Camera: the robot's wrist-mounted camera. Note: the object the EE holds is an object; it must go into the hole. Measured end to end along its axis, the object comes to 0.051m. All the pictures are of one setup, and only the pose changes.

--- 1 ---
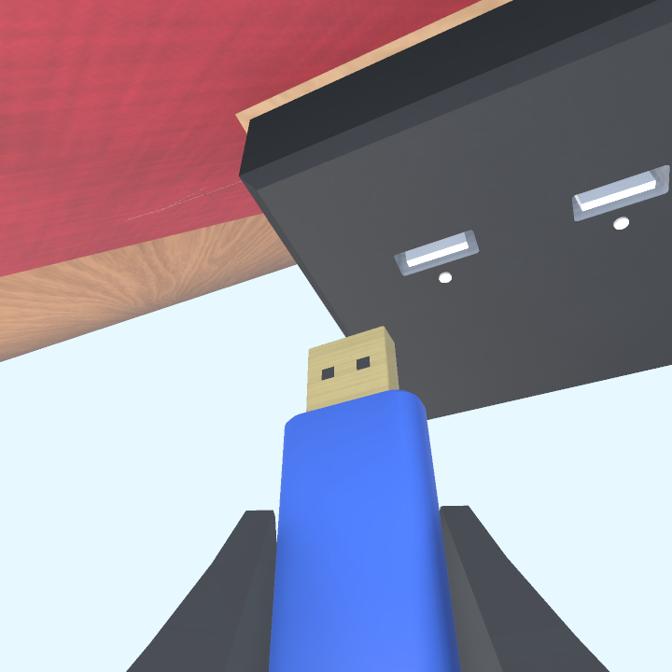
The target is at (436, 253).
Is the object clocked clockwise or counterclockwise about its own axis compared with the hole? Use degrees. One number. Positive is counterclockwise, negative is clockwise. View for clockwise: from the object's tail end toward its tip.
+2
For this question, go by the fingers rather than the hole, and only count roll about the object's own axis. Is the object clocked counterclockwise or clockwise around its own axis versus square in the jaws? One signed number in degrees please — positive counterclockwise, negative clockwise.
+23
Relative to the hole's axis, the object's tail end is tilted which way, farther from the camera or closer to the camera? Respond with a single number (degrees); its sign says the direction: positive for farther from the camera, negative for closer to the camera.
0
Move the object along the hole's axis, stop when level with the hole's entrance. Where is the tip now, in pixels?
(349, 283)
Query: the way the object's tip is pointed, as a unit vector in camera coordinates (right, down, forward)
[-0.01, -0.76, 0.65]
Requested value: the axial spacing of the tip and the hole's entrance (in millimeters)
13.1

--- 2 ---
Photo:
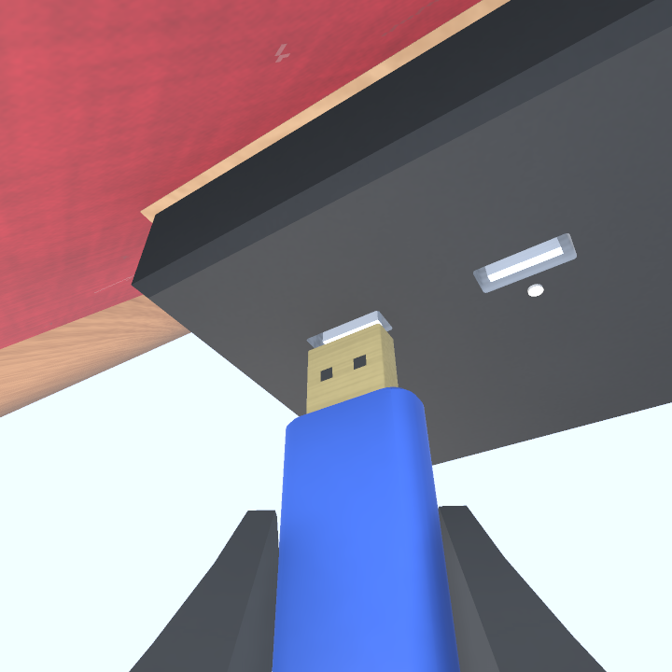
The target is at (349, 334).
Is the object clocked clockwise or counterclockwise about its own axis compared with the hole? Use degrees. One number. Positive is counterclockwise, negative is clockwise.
0
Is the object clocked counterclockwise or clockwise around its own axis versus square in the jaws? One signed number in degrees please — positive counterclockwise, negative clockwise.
+29
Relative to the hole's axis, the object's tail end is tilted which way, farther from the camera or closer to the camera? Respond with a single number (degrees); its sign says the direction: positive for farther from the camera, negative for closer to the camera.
0
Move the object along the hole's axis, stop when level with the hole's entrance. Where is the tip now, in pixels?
(349, 333)
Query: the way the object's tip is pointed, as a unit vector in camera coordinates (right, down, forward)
[-0.01, -0.77, 0.64]
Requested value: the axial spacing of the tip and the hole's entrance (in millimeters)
2.1
